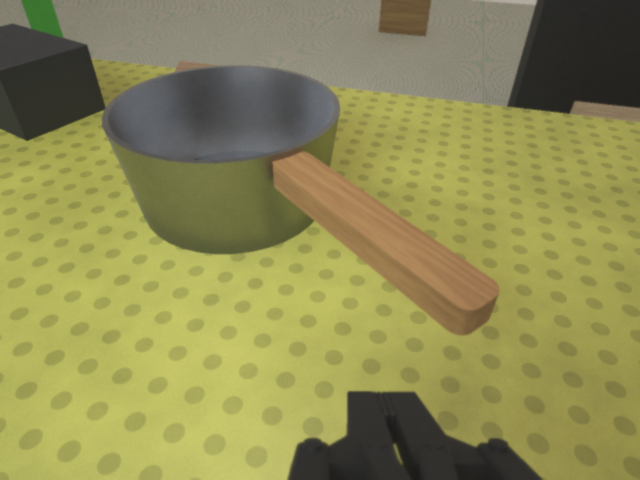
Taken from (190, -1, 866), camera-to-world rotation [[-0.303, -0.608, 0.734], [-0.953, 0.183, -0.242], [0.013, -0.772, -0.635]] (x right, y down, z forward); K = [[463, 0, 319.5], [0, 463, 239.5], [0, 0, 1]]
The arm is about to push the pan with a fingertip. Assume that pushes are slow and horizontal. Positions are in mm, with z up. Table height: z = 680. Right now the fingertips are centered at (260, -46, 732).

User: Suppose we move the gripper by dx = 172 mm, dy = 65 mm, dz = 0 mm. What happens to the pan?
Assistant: It slides, and turns clockwise by about 15° (seen from above).

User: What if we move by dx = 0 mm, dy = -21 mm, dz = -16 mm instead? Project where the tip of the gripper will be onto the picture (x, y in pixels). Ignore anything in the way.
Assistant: (431, 414)

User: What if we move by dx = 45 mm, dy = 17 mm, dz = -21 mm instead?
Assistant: (293, 348)

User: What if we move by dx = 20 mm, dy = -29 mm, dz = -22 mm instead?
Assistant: (423, 372)

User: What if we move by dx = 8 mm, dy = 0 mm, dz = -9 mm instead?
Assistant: (369, 398)
